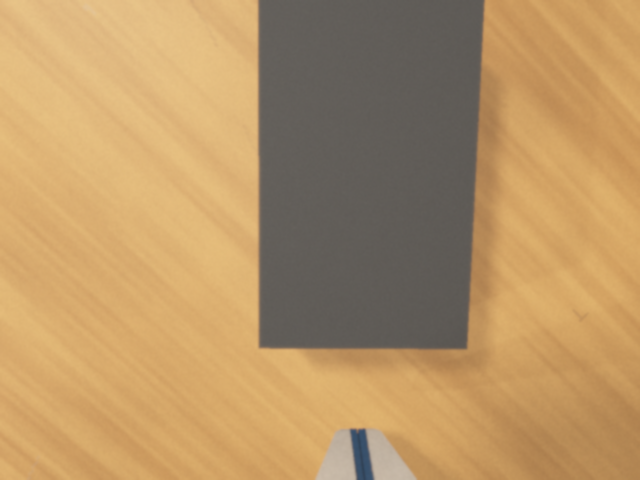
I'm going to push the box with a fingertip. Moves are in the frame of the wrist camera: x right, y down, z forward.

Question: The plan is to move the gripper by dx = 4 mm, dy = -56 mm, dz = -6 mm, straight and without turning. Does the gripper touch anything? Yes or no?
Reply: Yes

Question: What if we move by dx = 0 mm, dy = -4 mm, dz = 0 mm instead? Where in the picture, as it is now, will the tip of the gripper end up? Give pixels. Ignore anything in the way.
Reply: [357, 414]
